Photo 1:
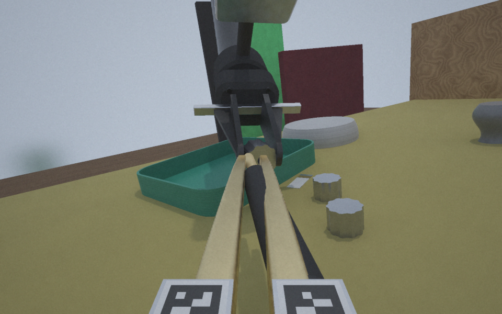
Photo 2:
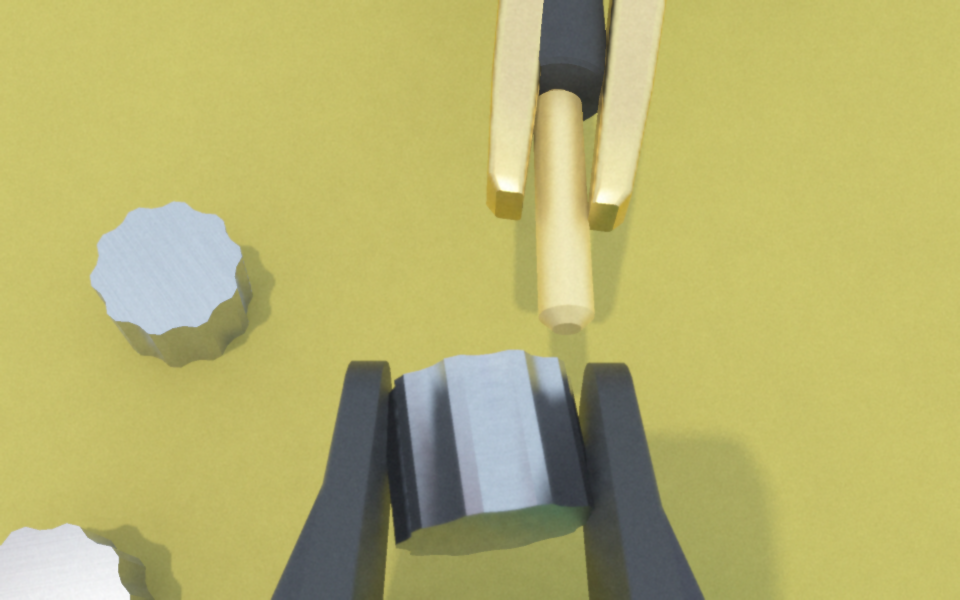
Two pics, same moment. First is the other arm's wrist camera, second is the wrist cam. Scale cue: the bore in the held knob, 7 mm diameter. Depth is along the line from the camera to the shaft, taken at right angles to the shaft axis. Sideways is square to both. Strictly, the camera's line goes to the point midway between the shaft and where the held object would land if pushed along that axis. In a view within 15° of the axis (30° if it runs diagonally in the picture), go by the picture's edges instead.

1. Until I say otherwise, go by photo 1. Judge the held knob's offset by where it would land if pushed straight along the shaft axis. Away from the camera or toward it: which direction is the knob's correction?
Toward the camera.

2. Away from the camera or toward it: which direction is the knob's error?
Away from the camera.

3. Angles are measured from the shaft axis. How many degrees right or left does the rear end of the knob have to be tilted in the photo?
8° right.

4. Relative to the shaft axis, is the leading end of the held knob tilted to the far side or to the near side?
far side

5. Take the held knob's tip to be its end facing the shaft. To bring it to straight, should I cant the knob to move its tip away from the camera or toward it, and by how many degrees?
Tip toward the camera, 4°

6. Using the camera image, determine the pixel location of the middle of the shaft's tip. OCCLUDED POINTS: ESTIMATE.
(248, 157)

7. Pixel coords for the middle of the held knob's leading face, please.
(262, 160)

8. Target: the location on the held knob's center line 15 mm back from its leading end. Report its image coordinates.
(255, 154)

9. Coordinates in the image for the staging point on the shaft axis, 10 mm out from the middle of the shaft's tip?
(246, 152)

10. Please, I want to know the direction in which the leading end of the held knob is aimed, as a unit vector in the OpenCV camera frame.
[0.29, 0.32, -0.90]

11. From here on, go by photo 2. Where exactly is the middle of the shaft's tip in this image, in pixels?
(567, 329)

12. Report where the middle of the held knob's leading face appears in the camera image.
(475, 389)

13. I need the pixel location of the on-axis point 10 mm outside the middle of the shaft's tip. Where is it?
(570, 408)

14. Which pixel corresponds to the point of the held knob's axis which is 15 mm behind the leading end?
(495, 512)

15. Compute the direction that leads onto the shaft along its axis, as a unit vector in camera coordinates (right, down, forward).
[0.00, -0.90, 0.44]

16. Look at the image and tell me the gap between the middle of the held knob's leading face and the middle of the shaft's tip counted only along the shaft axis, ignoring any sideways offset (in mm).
6 mm

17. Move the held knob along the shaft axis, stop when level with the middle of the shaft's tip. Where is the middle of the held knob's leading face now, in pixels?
(476, 345)

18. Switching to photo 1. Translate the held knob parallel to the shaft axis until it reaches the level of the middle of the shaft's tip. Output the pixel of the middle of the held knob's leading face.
(263, 163)
